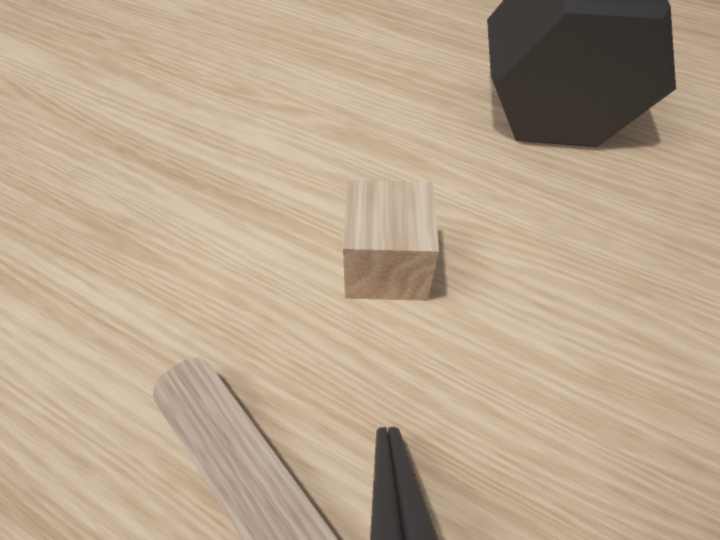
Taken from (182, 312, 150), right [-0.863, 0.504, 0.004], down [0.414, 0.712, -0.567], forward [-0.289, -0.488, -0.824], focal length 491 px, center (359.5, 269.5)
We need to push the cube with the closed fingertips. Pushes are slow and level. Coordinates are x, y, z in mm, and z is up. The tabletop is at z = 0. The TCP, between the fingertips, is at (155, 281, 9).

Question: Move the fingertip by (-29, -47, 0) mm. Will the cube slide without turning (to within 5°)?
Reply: Yes.
